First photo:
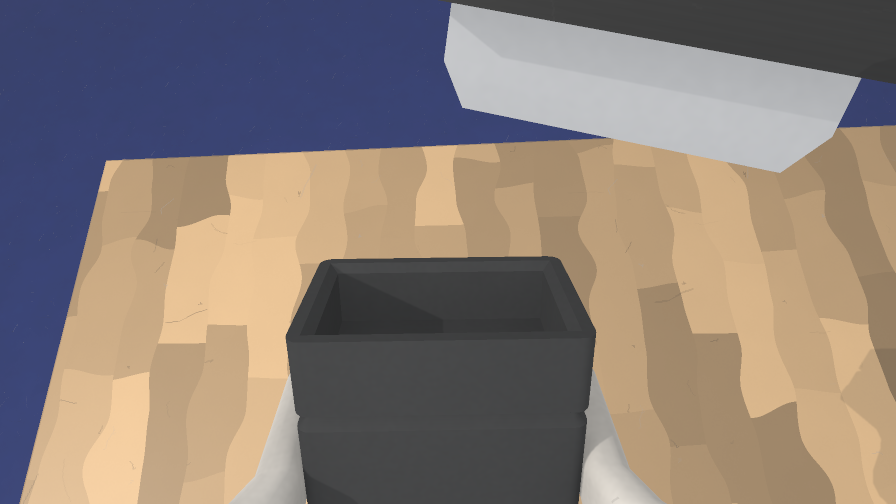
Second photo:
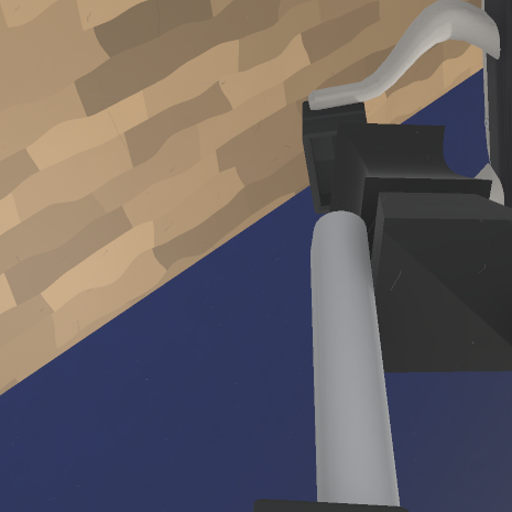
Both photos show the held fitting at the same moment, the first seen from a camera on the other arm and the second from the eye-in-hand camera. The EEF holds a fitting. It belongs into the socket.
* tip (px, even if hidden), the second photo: [379, 167]
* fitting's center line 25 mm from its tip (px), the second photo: [401, 206]
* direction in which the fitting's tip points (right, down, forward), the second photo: [-0.11, -0.32, 0.94]
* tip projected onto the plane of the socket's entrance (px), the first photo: [590, 346]
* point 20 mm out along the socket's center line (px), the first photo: [438, 112]
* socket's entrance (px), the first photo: [441, 292]
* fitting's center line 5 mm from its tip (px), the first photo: [632, 49]
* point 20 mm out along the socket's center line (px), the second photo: [343, 209]
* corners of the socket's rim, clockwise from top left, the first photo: [337, 266], [543, 263], [570, 326], [311, 330]
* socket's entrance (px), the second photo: [340, 172]
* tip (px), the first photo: [613, 114]
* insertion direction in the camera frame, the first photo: [0.01, 0.92, 0.38]
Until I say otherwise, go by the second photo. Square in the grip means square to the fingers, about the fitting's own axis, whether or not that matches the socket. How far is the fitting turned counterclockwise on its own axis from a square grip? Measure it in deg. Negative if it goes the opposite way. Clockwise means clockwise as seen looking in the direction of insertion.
1.4
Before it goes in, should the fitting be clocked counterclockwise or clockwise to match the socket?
counterclockwise
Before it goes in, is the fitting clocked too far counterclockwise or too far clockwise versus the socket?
clockwise
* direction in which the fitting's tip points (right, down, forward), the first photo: [-0.14, 0.85, 0.50]
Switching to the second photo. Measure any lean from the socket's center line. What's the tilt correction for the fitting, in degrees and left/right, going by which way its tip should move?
8.2° right
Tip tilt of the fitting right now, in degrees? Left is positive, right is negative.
+8.2°
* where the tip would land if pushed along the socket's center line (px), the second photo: [373, 129]
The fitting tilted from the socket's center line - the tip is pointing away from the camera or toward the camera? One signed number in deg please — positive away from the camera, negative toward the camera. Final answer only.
8.4
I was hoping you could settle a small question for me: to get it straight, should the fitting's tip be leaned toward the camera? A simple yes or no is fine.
Yes
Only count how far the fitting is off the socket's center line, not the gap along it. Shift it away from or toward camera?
Away
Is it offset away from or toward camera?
Toward
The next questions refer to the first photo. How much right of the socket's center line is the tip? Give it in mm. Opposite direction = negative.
15
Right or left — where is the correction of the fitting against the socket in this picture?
Left
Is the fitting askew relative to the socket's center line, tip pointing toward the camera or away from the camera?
away
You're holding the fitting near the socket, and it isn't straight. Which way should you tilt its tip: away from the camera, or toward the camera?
toward
